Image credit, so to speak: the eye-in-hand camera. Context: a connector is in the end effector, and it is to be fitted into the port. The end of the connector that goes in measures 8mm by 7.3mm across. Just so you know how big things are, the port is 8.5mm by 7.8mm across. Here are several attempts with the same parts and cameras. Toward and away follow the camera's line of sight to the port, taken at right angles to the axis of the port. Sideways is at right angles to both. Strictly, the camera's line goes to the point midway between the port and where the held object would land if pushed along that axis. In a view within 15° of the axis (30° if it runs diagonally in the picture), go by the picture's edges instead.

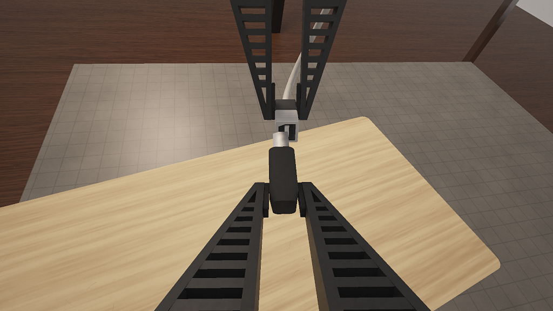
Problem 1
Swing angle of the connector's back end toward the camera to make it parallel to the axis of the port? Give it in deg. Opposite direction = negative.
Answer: +14
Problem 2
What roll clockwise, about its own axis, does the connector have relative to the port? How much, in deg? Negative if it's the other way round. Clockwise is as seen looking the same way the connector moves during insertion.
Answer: -1
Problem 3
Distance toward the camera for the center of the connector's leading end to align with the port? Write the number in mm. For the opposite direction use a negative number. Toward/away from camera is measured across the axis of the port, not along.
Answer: +0.2

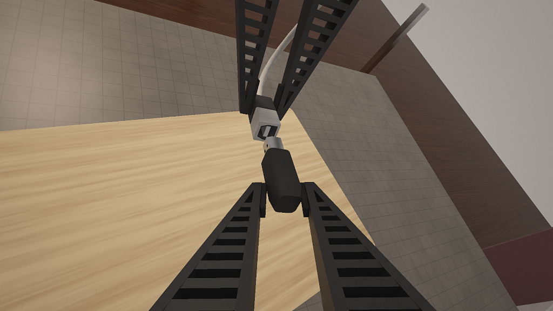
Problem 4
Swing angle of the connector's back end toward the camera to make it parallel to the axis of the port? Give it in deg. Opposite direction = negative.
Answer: 0
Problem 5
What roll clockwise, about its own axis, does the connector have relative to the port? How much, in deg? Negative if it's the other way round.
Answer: +1
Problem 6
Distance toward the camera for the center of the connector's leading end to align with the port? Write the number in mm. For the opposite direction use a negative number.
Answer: +2.5

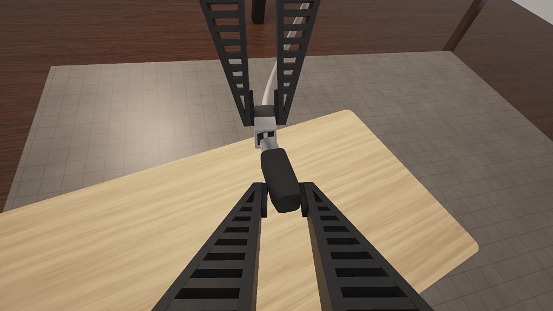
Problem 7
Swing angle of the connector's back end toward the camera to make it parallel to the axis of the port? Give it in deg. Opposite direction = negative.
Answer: +5
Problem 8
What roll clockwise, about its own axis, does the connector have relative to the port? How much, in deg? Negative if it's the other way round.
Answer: 0
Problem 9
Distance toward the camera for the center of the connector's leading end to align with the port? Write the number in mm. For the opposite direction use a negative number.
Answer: -1.5

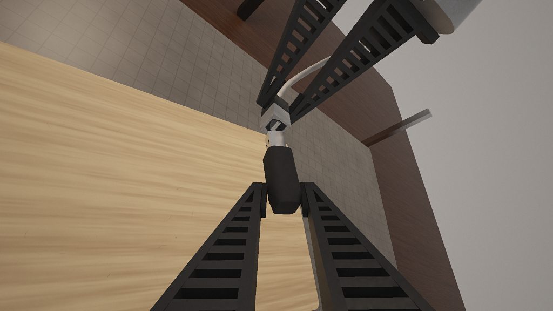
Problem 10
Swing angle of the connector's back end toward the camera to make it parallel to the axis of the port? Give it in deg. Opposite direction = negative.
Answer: +16
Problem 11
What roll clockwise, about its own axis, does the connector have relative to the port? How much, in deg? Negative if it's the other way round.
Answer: -22
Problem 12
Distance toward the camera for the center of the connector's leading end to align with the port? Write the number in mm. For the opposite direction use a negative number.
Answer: -2.2

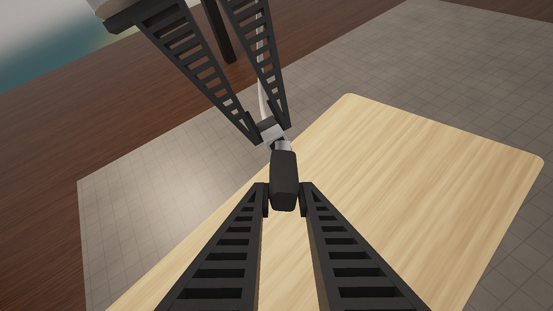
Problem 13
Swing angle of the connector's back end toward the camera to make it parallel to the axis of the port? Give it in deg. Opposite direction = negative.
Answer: 0
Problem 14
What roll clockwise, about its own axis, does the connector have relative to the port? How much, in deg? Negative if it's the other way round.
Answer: +31
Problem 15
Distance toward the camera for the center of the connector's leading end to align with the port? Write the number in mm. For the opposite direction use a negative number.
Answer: -2.1
